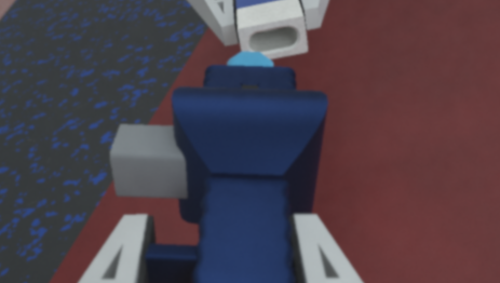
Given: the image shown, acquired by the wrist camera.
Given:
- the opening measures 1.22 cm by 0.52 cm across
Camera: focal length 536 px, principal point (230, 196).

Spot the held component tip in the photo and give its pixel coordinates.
(250, 55)
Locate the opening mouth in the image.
(273, 40)
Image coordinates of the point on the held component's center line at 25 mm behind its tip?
(248, 111)
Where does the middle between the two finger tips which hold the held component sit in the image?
(220, 227)
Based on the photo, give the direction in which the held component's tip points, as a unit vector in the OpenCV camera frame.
[0.04, -0.65, 0.76]
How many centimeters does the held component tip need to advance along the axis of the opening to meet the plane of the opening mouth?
0.73 cm
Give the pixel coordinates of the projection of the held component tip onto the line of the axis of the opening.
(275, 53)
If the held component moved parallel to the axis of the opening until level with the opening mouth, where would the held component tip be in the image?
(249, 42)
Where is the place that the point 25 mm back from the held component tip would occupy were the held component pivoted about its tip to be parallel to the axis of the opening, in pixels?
(256, 109)
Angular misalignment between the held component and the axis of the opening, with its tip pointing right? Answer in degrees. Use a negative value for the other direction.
+3
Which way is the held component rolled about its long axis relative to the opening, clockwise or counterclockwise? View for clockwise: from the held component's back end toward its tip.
Clockwise
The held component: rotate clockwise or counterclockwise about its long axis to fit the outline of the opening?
Counterclockwise
